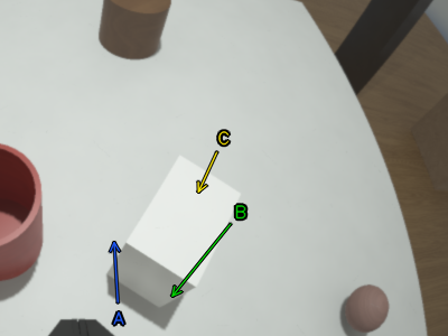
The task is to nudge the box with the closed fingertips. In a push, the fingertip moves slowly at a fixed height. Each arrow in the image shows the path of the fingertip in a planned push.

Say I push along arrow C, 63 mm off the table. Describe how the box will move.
It slides along with almost no turn.
